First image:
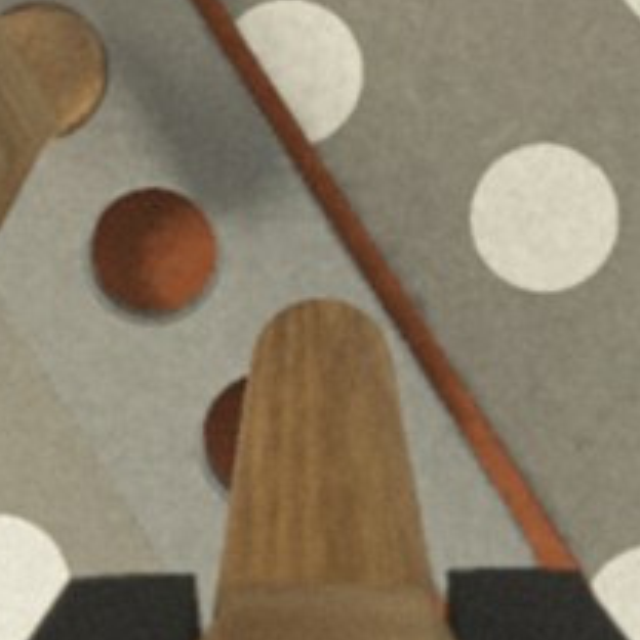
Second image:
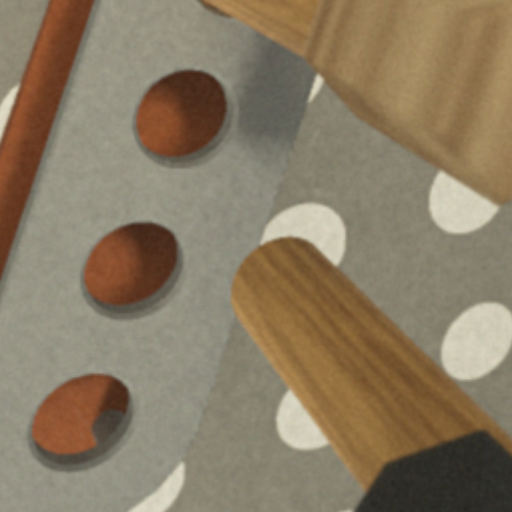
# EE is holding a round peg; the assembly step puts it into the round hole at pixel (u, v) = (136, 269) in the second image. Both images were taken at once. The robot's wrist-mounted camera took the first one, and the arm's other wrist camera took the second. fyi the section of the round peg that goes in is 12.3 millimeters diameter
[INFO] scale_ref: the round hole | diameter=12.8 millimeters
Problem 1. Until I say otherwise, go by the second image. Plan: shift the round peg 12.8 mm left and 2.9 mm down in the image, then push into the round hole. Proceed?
Yes. It's already straight, so go ahead.
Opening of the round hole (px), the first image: (266,440)
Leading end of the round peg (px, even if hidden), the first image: (321,366)
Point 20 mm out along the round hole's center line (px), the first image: (261,519)
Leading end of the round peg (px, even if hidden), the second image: (275,279)
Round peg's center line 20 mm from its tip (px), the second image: (341,355)
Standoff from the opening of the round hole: 17.7 mm
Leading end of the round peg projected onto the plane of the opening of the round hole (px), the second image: (229,227)
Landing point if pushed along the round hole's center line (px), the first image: (318,315)
